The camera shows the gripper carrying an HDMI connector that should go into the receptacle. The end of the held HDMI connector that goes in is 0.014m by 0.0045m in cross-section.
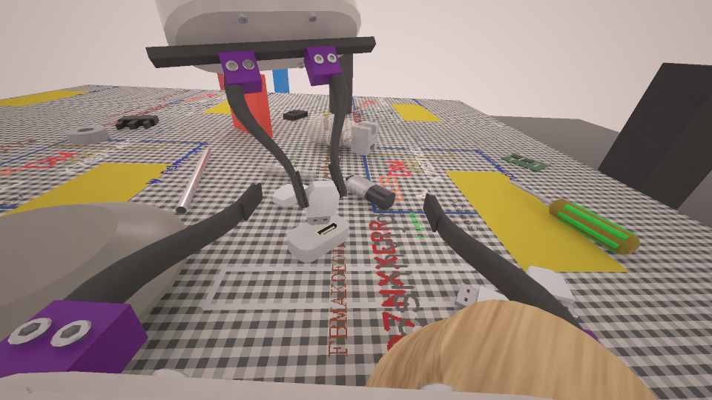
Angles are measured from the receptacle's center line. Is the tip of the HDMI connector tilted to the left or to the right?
The tip is tilted to the left.

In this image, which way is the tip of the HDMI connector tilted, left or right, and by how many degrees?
Left, 7 degrees

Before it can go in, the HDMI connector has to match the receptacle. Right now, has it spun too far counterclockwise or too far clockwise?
clockwise

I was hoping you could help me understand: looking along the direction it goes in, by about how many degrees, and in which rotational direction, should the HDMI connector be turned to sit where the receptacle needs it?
28° counterclockwise

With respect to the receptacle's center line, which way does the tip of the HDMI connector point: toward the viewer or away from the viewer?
Away

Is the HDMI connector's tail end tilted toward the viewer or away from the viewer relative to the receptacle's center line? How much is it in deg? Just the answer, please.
Toward, 8 degrees

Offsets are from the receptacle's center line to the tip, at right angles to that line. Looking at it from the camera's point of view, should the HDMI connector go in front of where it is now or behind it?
behind

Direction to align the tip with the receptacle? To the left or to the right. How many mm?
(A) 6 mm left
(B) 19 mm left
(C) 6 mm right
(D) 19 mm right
C

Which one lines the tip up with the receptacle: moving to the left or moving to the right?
Right
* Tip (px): (318, 222)
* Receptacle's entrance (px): (328, 229)
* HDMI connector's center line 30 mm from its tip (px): (324, 184)
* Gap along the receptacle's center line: 7 mm
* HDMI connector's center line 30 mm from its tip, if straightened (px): (317, 179)
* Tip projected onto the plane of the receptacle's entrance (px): (319, 231)
